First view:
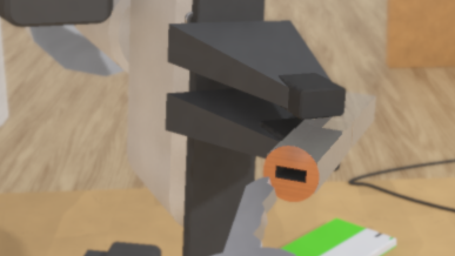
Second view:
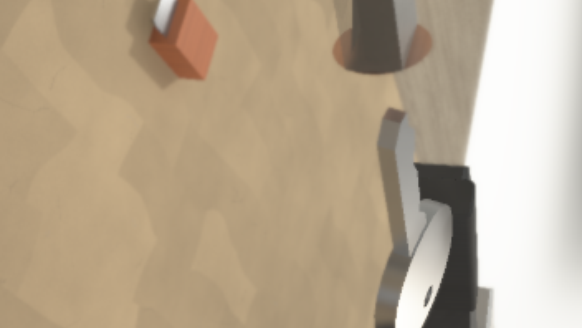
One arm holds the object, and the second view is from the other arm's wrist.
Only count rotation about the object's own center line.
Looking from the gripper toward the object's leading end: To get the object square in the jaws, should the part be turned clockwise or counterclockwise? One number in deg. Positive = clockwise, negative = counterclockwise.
15

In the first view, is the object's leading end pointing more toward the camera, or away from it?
away

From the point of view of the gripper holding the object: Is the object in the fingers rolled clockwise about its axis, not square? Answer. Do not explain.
no

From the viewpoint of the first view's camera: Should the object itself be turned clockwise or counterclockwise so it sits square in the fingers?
clockwise

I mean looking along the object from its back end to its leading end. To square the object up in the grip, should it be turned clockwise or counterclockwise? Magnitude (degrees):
15° clockwise
